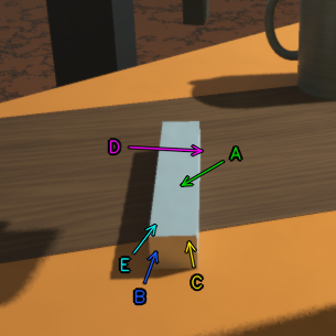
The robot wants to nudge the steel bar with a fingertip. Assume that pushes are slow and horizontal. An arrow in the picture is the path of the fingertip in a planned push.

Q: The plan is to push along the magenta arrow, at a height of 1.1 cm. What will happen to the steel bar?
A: It slides, and turns clockwise by about 20° (seen from above).
